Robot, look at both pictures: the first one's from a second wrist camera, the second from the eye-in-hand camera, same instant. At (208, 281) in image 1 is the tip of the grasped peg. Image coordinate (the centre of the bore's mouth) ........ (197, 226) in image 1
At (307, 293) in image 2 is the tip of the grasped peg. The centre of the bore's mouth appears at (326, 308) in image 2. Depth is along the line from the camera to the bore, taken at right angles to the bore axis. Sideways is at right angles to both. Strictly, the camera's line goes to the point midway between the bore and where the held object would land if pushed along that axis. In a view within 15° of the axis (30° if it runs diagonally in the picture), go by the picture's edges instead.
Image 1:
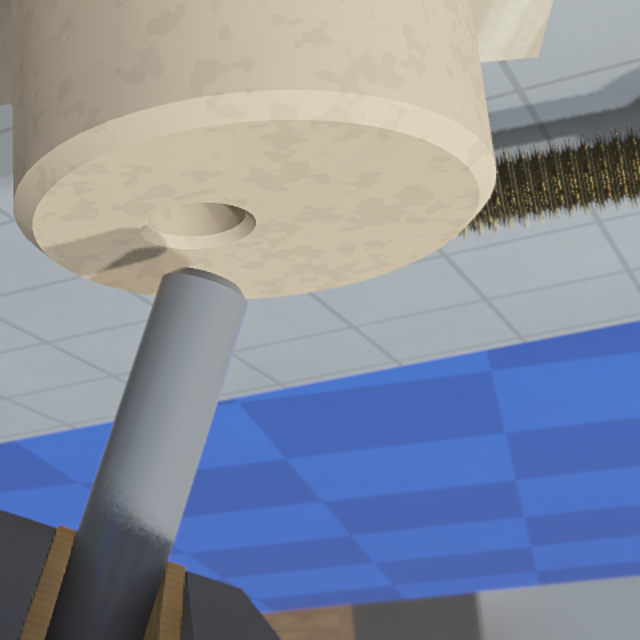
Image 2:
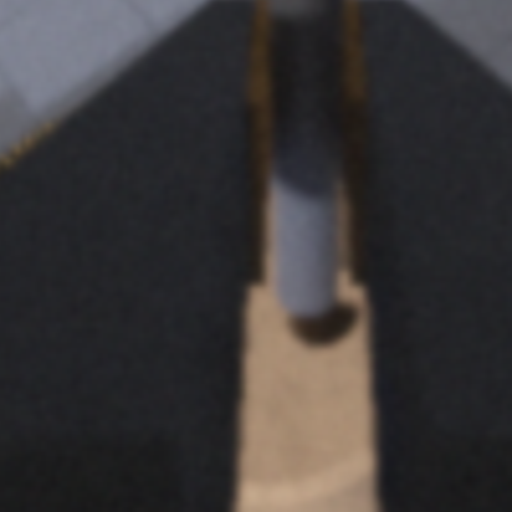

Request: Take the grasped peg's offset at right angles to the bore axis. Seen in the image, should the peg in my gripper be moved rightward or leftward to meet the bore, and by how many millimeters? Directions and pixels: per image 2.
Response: Rightward, 0.7 mm

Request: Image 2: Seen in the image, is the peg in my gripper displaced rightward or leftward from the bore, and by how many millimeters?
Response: Leftward, 0.7 mm

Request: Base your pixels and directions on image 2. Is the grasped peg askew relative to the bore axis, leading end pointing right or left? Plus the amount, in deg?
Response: Left, 21.0°

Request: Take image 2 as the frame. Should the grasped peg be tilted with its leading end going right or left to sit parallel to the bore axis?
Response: Right
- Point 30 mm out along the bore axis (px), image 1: (223, 638)
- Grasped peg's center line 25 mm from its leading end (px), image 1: (99, 617)
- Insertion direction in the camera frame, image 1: [-0.06, -0.92, 0.38]
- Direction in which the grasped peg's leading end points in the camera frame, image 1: [0.30, -0.91, 0.29]
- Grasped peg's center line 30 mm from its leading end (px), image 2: (307, 85)
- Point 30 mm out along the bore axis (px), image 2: (217, 154)
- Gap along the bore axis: 4.6 mm
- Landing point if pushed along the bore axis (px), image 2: (322, 314)
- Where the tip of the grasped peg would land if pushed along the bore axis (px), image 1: (204, 223)
